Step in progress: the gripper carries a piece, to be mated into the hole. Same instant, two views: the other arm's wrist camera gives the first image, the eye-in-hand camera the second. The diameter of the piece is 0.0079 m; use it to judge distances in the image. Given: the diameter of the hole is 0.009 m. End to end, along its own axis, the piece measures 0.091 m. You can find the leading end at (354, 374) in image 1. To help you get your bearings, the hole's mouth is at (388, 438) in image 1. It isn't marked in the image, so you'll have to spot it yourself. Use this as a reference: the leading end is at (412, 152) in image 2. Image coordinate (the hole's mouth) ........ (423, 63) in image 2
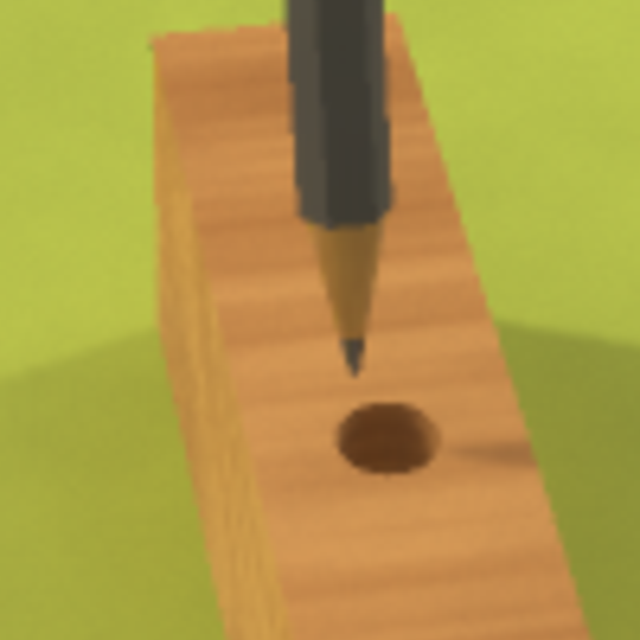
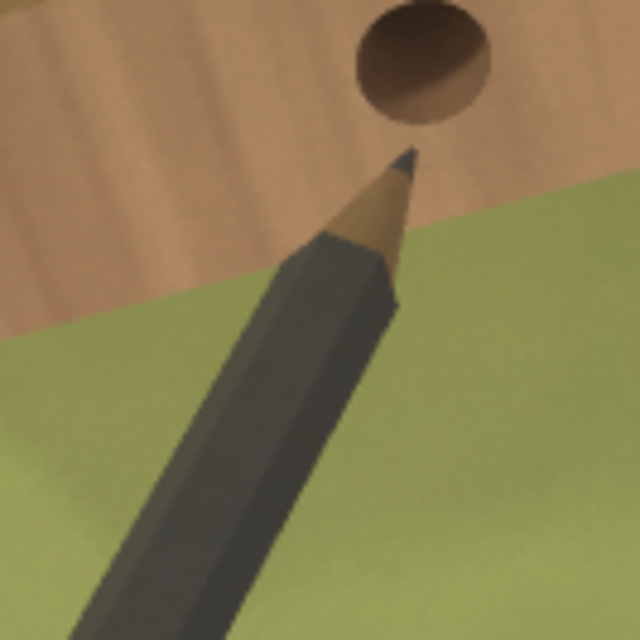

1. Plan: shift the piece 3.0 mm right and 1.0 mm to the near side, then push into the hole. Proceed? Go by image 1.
Not yet. Swing the piece's rear end 5° right and 19° to the near side, pivoting on its leading end. Then make that move, and slide it straight in.
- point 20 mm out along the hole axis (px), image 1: (394, 257)
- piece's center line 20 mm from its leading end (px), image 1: (342, 147)
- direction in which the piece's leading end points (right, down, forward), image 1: [0.06, 0.90, 0.44]
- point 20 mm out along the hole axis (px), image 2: (428, 219)
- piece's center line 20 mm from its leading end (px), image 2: (310, 338)
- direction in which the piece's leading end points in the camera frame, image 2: [0.40, -0.73, 0.55]
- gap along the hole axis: 6.3 mm
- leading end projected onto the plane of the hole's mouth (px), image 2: (410, 105)
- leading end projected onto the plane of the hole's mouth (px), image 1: (353, 429)
